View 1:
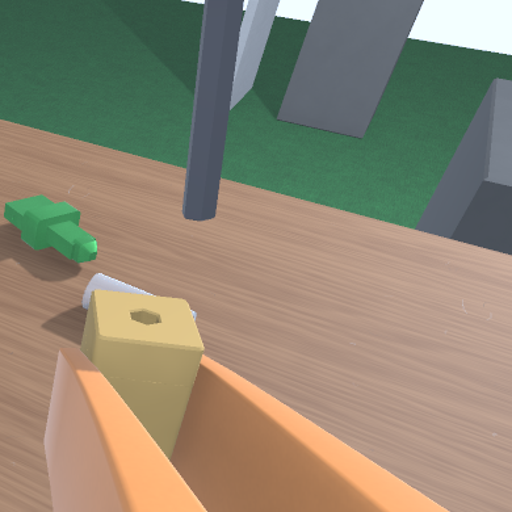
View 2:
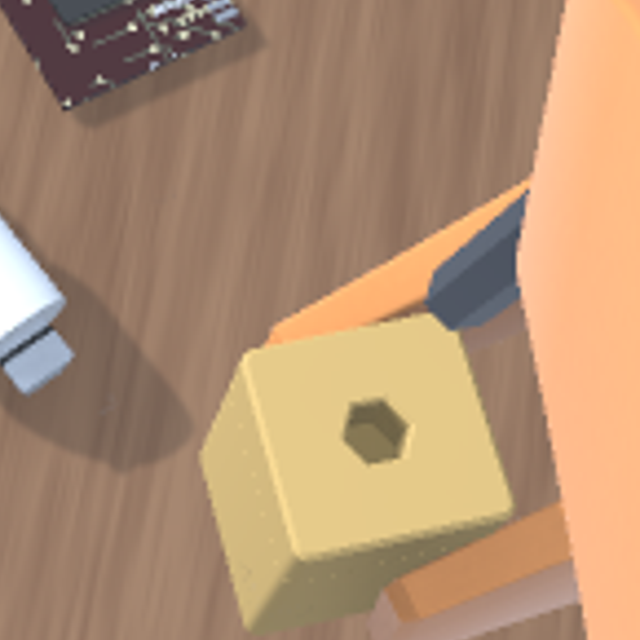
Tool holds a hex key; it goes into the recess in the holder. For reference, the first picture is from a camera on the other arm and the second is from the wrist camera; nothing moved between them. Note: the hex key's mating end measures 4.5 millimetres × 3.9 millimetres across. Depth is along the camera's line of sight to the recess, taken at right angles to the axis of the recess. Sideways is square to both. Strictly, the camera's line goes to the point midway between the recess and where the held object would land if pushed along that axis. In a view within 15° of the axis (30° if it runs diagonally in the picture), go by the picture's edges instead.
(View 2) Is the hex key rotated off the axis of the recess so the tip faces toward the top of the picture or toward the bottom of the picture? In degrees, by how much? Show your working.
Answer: Tip at (456, 298)
10 mm back along its center line: (500, 264)
If it were straight, that would be at (493, 242)
The difference has a component of 21.3 px toward the bottom of the picture
At about 16.0 px/mm, that's 21.3 / 16.0 = 1.3 mm
Its tail end leans asin(1.3 / 10) = 7° that way, so its tip points toward the top of the picture
=> Up, 7°
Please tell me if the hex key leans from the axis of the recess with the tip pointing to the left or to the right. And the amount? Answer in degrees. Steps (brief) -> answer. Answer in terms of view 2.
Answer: Tip at (456, 298)
10 mm back along its center line: (500, 264)
If it were straight, that would be at (493, 242)
The difference has a component of 5.3 px to the right
At about 16.71 px/mm, that's 5.3 / 16.71 = 0.3 mm
Its tail end leans asin(0.3 / 10) = 2° that way, so its tip points to the left
=> Left, 2°
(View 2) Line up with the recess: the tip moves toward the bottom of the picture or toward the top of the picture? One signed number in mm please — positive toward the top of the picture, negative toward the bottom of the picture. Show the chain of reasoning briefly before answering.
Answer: Tip at (456, 298), recess at (378, 431)
Gap along the axis ≈ 17.3 mm
Pushed straight in, it lands at (402, 382)
Its miss has a component of 50.0 px toward the top of the picture
Scale that way ≈ 14.1 px/mm
Offset = 50.0 / 14.1 = 3.5 mm
=> -3.5
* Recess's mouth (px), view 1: (144, 316)
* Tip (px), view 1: (198, 216)
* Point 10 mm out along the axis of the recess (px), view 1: (160, 255)
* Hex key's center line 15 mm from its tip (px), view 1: (212, 100)
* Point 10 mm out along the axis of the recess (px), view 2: (407, 387)
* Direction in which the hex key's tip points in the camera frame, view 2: [-0.08, 0.33, 0.94]
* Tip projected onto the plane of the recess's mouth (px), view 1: (168, 327)
